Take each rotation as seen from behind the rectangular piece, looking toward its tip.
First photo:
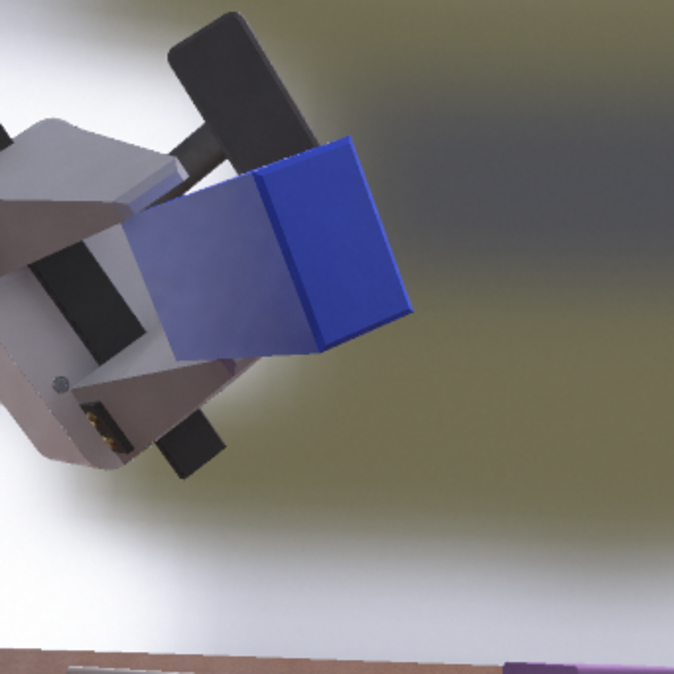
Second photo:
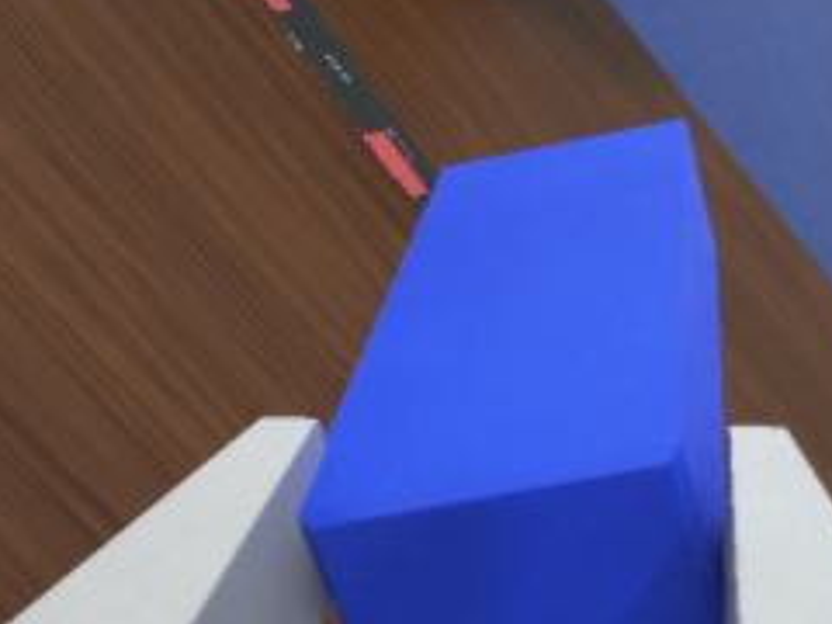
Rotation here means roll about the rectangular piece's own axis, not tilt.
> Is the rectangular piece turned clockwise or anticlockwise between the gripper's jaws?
anticlockwise
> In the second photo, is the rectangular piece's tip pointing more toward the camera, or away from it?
away
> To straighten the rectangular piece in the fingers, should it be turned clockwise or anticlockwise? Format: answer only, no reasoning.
clockwise
